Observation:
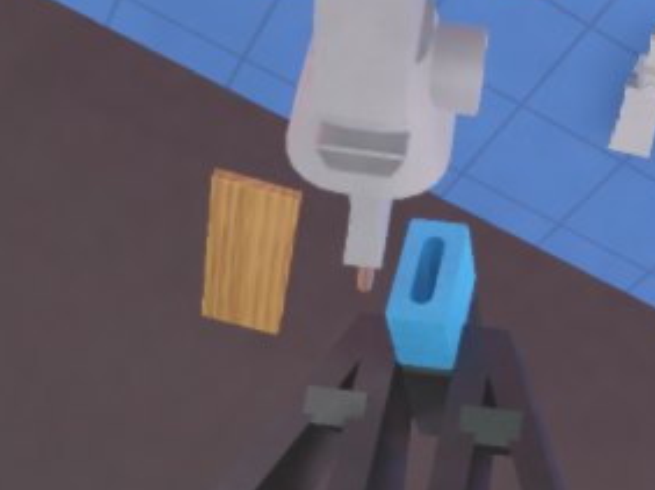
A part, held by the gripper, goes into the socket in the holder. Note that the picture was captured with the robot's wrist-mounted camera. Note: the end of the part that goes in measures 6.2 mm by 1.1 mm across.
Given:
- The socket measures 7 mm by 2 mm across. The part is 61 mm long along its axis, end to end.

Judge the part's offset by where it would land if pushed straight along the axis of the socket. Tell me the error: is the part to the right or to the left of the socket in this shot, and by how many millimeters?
To the left, 4.7 millimeters
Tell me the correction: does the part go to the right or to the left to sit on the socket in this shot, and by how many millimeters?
To the right, 4.7 millimeters
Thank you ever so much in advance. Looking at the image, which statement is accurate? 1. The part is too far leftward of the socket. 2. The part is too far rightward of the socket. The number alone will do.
1
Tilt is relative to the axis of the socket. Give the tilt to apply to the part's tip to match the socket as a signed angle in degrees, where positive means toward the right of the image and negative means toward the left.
+9°
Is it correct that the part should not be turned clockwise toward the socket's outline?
No
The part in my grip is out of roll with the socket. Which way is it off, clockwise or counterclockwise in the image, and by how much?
Counterclockwise, by 6°.
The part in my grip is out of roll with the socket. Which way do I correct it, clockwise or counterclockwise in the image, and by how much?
Clockwise, by 6°.
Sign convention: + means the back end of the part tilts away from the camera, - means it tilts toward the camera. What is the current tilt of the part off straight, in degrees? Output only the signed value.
-4
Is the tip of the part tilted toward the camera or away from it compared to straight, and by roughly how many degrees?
Away from the camera, 4°
